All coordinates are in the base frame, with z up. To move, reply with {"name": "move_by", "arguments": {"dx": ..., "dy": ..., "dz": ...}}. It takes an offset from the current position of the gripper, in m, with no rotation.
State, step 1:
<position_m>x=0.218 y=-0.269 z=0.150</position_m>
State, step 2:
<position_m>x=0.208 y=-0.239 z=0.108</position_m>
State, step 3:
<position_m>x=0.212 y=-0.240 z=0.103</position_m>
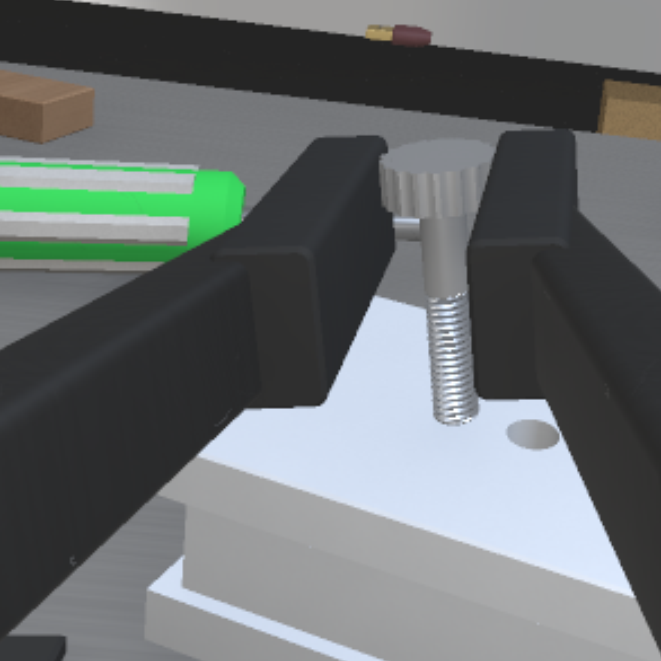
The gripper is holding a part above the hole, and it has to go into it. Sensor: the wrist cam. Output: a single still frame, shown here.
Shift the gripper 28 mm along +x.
{"name": "move_by", "arguments": {"dx": 0.028, "dy": 0.000, "dz": 0.000}}
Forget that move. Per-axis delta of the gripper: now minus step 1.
x=-0.006 y=0.029 z=-0.047
